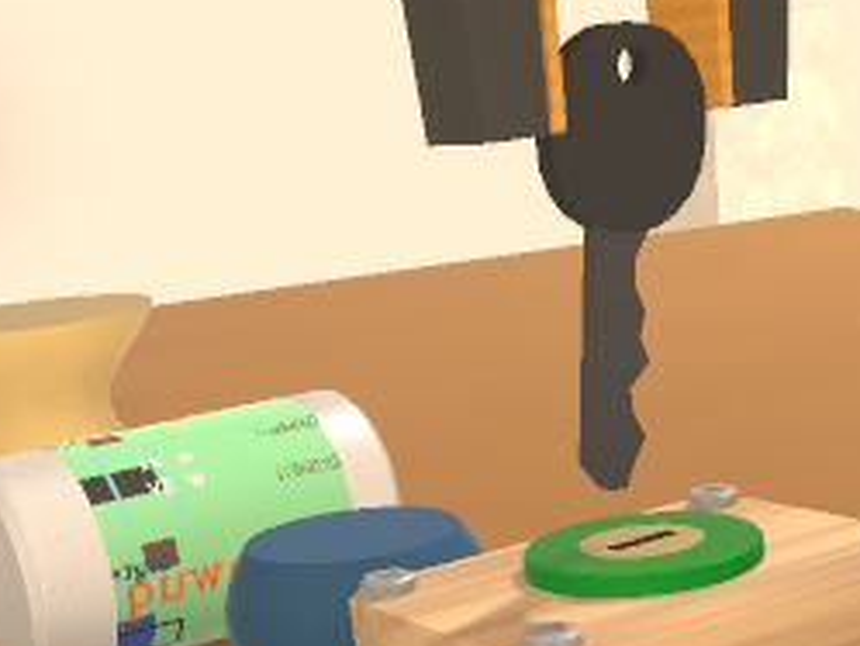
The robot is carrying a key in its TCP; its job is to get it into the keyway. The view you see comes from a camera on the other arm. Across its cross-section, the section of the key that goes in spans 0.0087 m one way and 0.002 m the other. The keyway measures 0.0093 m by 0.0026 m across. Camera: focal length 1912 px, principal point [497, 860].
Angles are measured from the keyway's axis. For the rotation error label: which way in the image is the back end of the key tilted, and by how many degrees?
Right, 6°
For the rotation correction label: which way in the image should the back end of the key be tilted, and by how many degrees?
Left, 6°
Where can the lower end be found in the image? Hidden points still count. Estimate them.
[613, 488]
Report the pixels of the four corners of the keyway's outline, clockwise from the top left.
[602, 547], [667, 530], [680, 533], [616, 551]
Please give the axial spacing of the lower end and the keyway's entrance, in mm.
5.7
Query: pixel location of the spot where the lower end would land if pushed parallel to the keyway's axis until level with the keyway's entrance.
[617, 536]
